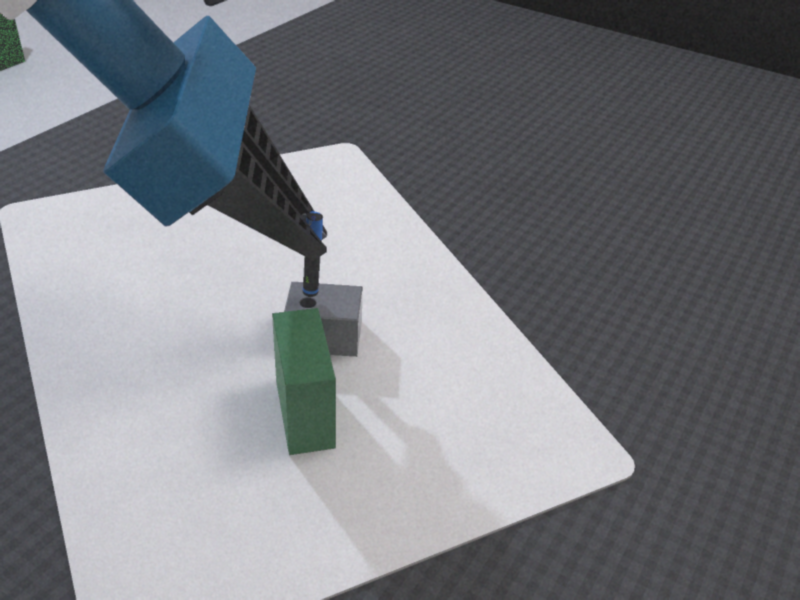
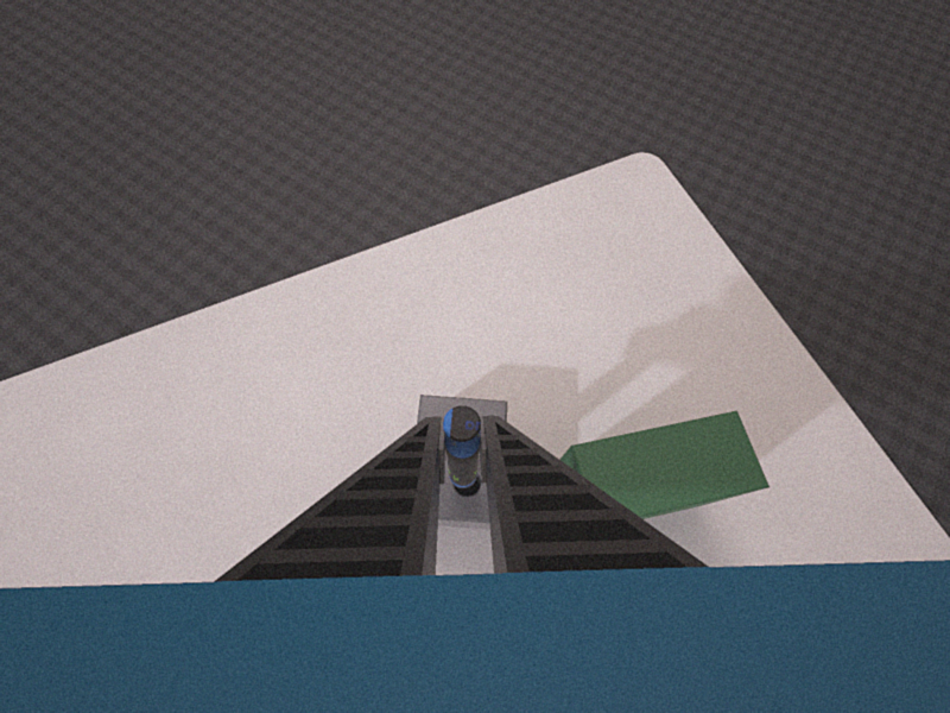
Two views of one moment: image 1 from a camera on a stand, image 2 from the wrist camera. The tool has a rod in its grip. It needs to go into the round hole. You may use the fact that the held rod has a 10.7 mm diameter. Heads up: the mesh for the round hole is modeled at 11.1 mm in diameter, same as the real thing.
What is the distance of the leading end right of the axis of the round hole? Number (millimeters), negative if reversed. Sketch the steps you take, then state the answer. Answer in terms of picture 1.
Leading end at (310, 292), round hole at (308, 302)
Gap along the axis ≈ 7.2 mm
Pushed straight in, it lands at (310, 300)
Its miss has a component of 2.5 px right
Scale that way ≈ 1.48 px/mm
Offset = 2.5 / 1.48 = 1.7 mm
Final answer: 1.7
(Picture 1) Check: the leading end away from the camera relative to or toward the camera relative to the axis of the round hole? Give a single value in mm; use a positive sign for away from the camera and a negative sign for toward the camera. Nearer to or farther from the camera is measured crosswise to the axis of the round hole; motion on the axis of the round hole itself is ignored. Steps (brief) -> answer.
Leading end at (310, 292), round hole at (308, 302)
Gap along the axis ≈ 7.2 mm
Pushed straight in, it lands at (310, 300)
Its miss has a component of 1.5 px away from the camera
Scale that way ≈ 0.93 px/mm
Offset = 1.5 / 0.93 = 1.6 mm
Final answer: 1.6
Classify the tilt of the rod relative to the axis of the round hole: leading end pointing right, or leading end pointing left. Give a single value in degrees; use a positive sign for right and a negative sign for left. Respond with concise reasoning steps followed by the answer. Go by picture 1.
Leading end at (310, 292)
50 mm back along its center line: (313, 231)
If it were straight, that would be at (309, 231)
The difference has a component of 4.9 px right
At about 1.58 px/mm, that's 4.9 / 1.58 = 3.1 mm
Its top leans asin(3.1 / 50) = 4° that way, so its leading end points left
Final answer: -4
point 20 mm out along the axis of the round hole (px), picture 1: (307, 279)
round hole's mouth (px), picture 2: (467, 482)
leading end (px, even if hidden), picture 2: (463, 475)
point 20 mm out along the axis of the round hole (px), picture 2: (467, 473)
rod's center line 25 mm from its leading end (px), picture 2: (462, 458)
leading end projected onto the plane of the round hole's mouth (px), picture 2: (463, 478)
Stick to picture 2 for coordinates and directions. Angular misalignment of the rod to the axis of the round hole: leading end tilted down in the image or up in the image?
down
